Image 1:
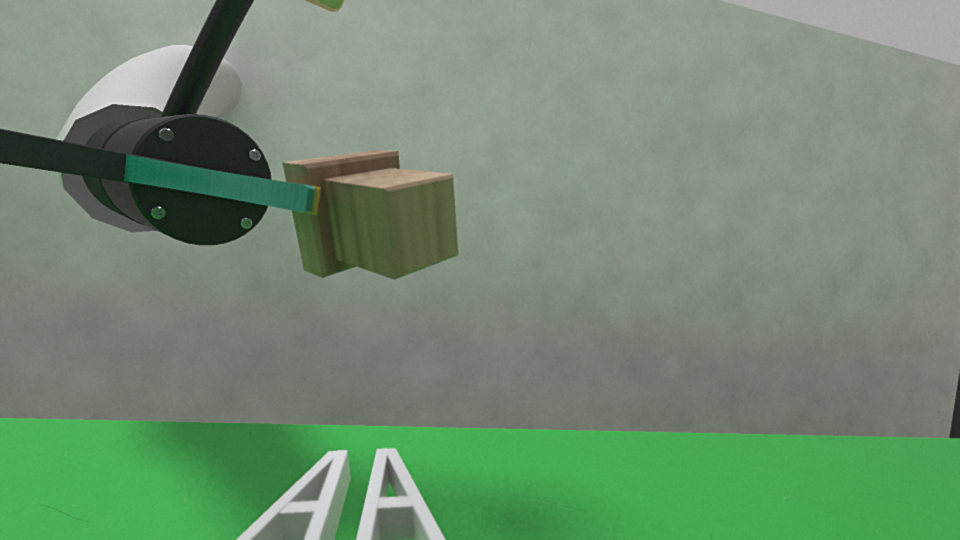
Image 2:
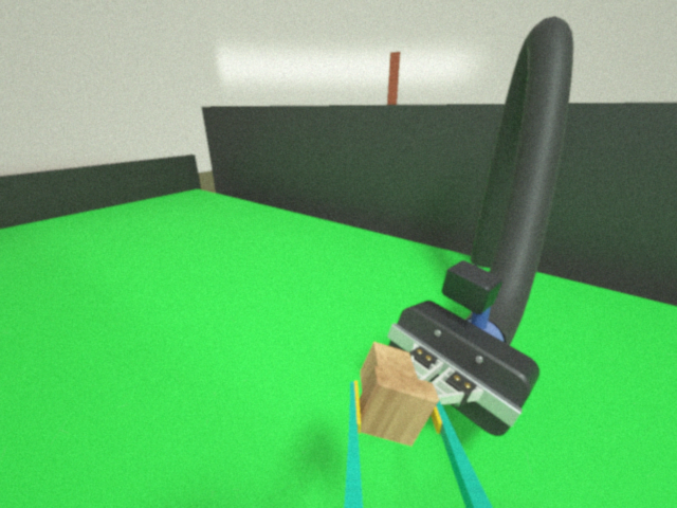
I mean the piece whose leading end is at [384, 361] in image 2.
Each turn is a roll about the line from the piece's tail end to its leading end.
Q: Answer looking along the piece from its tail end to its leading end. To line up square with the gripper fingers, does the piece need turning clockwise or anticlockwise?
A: anticlockwise
